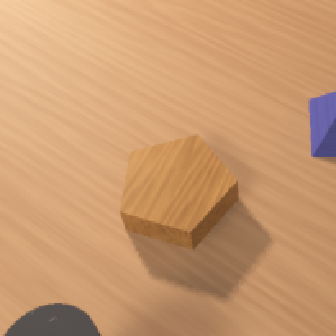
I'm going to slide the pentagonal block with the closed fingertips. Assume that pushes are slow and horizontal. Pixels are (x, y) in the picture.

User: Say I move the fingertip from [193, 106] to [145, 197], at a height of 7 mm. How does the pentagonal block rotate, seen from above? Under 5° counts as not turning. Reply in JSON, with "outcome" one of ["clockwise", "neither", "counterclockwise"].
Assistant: {"outcome": "counterclockwise"}
